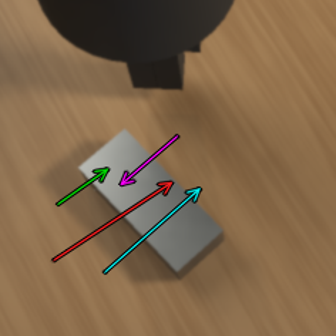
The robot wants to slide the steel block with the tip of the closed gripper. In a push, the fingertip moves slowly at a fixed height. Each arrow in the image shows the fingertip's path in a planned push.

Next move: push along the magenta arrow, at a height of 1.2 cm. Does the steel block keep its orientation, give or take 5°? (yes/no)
no
